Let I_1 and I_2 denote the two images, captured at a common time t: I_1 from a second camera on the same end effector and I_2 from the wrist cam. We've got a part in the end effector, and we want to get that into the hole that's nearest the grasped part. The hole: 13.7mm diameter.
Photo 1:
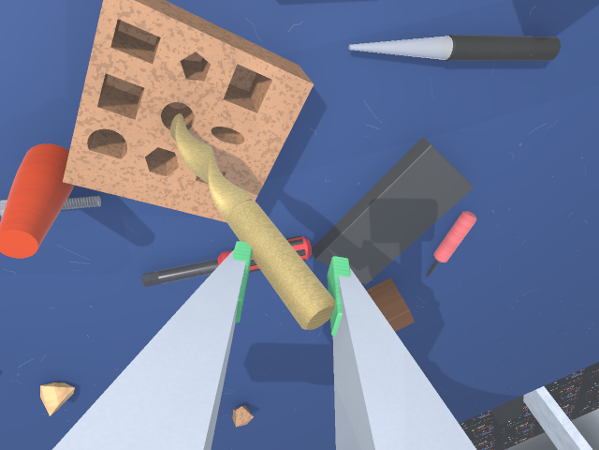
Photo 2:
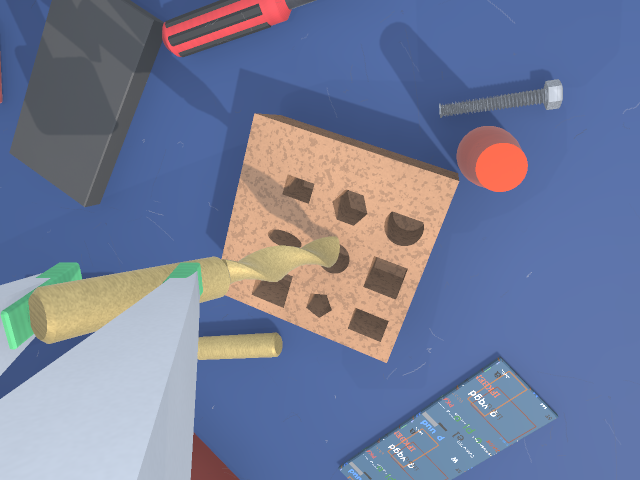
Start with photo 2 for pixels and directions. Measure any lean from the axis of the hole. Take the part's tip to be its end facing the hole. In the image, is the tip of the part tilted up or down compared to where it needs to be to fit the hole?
down
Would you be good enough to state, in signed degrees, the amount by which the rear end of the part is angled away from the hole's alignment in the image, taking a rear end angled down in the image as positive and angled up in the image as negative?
-6°
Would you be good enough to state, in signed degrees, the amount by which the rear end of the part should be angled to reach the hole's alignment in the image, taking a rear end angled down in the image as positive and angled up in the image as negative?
+6°
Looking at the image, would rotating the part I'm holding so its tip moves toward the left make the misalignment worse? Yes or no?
No
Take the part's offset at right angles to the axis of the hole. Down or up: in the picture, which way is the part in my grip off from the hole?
up
